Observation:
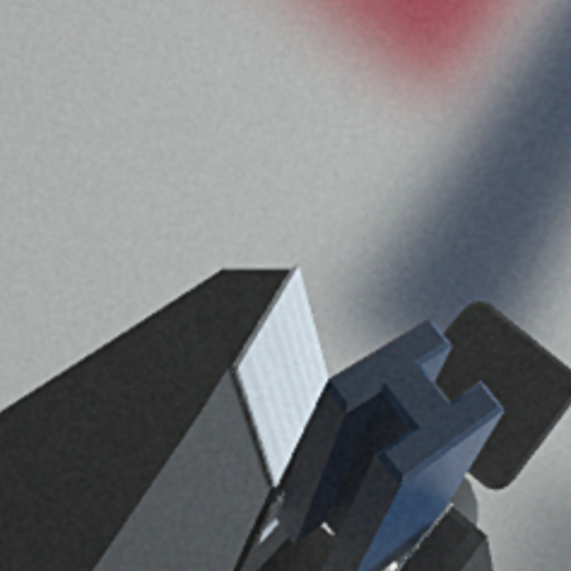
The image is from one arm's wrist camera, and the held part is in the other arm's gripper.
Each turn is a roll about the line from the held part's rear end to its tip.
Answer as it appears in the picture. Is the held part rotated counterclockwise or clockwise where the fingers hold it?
clockwise
